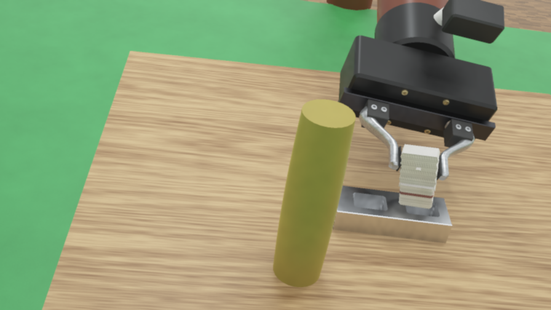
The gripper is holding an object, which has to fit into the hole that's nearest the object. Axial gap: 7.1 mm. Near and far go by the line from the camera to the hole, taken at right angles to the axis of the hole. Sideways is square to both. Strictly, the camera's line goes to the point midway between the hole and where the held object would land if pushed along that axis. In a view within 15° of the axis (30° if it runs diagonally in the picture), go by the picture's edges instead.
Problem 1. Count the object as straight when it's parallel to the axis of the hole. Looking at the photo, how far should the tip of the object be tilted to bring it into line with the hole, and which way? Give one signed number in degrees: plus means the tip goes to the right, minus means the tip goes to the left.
-10°
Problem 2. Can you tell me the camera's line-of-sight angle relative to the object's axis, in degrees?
52 degrees
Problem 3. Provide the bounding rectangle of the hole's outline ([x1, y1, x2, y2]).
[403, 198, 440, 217]
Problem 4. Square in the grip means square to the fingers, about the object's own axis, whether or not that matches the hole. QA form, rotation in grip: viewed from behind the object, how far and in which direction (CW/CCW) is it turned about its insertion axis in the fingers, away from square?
15° CW
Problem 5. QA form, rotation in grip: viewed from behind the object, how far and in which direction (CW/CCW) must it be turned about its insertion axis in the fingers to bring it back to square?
15° CCW
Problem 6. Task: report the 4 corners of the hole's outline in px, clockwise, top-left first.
(403, 198), (436, 202), (440, 217), (407, 213)
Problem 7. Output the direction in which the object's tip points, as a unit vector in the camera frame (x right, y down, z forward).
[0.05, 0.82, 0.56]
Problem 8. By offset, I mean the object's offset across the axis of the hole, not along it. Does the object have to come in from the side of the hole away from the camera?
No
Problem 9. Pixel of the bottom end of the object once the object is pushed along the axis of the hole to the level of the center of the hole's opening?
(413, 207)
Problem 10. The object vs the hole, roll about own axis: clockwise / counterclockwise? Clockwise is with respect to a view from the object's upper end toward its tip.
Clockwise
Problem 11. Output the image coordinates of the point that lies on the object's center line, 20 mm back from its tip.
(418, 179)
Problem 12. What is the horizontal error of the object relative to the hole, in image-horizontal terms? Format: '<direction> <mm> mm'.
left 5.8 mm
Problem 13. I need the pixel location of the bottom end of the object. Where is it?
(416, 200)
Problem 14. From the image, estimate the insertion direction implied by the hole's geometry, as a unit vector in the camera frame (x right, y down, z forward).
[-0.13, 0.82, 0.56]
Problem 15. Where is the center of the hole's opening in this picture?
(421, 207)
